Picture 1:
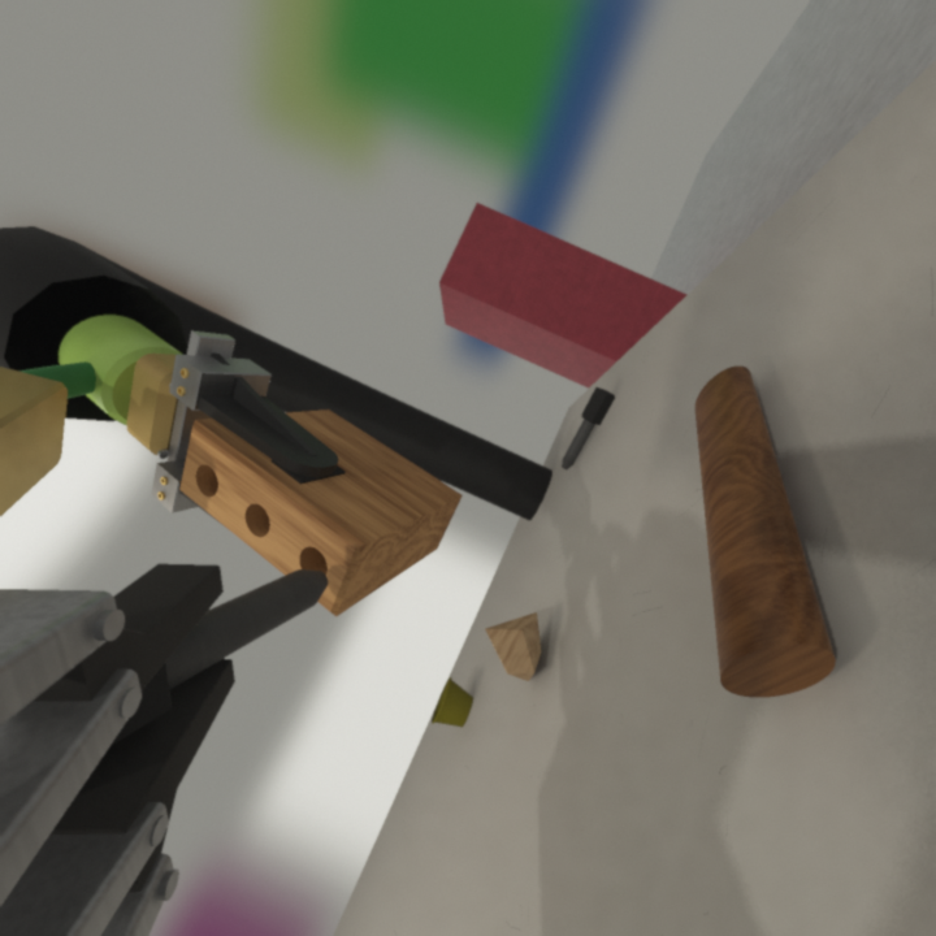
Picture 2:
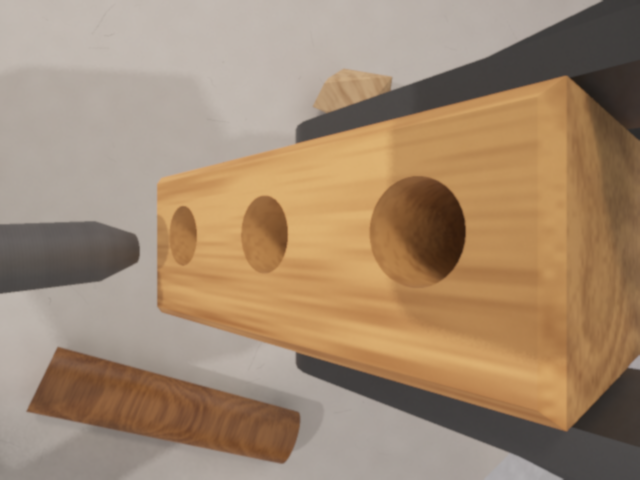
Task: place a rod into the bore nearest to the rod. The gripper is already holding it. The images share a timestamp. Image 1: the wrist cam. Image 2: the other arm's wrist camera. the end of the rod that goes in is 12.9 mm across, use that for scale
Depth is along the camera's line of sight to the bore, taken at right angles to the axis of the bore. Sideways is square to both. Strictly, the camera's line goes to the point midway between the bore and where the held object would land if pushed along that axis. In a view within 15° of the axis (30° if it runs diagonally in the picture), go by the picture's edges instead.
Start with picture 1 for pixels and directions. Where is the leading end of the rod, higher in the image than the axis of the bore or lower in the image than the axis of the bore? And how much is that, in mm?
lower, 6.1 mm
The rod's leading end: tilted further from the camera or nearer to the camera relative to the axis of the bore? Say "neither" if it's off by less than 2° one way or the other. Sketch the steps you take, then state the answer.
Leading end at [320, 580]
30 mm back along its center line: [246, 618]
If it were straight, that would be at [242, 622]
The difference has a component of 4.7 px nearer to the camera
At about 2.23 px/mm, that's 4.7 / 2.23 = 2.1 mm
Its back end leans asin(2.1 / 30) = 4° that way, so its leading end points further from the camera
So: further
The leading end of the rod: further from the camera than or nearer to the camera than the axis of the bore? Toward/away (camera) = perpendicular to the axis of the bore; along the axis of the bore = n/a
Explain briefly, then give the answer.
Picture 1: leading end at [320, 580], bore at [313, 564]
Picture 2: leading end at [134, 248], bore at [182, 235]
Let g be the gap along the axis, d the offset away from picture 1's camera, and s the offset downward in picture 1
s ≈ 6.1 mm
In picture 1 it looks 0.2 mm out along the axis: 0.76 g + 0.65 d - 0.01 s = 0.2
In picture 2 it looks 10.2 mm out along the axis: 0.9 g - 0.24 d + 0.37 s = 10.2
Solving: g = 6.8 mm, d = -7.6 mm
So: nearer
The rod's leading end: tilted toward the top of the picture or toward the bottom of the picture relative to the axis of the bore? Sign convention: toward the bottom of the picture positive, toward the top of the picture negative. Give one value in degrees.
+1
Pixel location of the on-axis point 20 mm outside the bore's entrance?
[267, 586]
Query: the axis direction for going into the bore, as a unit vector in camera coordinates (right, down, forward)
[0.42, -0.17, 0.89]
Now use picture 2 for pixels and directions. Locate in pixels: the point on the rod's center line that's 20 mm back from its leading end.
[26, 256]
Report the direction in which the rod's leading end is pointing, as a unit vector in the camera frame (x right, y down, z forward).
[0.73, -0.07, 0.68]
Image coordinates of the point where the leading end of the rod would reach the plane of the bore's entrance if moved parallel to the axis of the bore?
[164, 248]
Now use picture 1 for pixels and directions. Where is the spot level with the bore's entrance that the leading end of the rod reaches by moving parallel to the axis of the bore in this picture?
[334, 572]
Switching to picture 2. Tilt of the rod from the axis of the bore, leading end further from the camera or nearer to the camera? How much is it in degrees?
nearer, 1°
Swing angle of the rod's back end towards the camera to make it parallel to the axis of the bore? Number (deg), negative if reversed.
+1
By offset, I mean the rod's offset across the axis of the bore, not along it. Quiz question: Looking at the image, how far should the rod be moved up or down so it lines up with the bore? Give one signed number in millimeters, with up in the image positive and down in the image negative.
+2.8 mm
